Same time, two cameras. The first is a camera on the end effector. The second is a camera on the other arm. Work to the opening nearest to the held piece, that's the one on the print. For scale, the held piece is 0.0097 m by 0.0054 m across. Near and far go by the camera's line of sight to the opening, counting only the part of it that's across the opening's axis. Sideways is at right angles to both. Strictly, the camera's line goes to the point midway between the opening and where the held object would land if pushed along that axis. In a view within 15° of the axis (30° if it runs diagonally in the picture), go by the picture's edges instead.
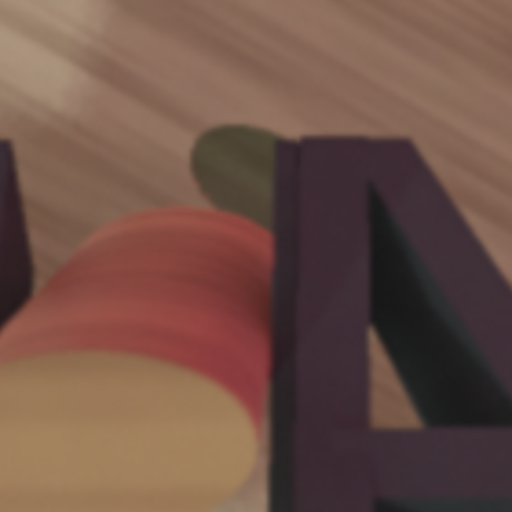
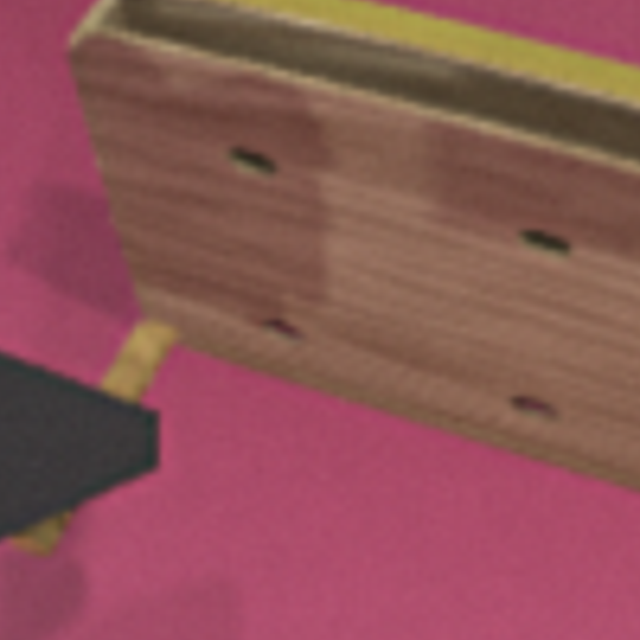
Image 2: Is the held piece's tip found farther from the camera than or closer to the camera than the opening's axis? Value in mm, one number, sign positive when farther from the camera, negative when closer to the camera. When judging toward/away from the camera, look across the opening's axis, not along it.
-2.5

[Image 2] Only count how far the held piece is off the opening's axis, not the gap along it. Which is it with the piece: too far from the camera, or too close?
Too close to the camera, 2.5 mm.

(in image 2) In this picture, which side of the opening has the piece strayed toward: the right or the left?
It has strayed toward the right.

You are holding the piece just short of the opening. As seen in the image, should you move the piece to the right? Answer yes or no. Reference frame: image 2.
No

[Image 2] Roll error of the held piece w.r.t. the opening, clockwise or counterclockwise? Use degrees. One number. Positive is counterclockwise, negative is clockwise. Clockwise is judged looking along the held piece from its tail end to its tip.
30

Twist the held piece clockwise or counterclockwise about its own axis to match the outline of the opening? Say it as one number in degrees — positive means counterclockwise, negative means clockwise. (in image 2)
-30

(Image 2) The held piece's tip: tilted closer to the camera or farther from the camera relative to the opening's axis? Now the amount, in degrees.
0°
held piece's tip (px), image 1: (180, 265)
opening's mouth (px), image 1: (268, 186)
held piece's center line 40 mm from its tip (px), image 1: (97, 425)
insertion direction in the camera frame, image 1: [0.00, 0.03, 1.00]
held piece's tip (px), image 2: (155, 333)
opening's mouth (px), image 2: (251, 162)
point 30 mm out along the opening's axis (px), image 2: (175, 283)
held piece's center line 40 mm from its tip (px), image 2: (39, 529)
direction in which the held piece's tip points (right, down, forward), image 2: [0.36, -0.75, 0.55]
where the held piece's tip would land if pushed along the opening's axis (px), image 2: (262, 160)
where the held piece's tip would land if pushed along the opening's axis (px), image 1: (221, 186)
